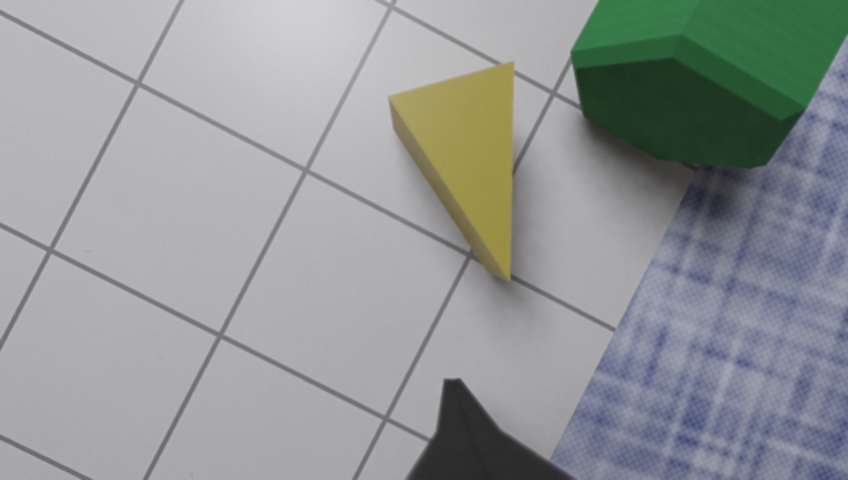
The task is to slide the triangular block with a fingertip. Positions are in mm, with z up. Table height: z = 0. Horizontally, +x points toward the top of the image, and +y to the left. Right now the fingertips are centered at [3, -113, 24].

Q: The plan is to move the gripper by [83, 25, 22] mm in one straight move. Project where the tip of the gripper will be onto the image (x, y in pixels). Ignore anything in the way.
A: [342, 46]

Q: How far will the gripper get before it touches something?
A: All the way
